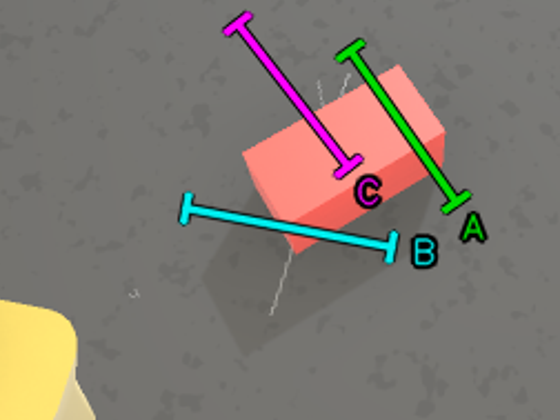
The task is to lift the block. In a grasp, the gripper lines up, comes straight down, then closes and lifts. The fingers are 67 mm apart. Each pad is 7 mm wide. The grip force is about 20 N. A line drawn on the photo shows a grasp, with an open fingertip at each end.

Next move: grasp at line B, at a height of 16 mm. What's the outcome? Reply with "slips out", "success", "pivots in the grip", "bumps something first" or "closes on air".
slips out
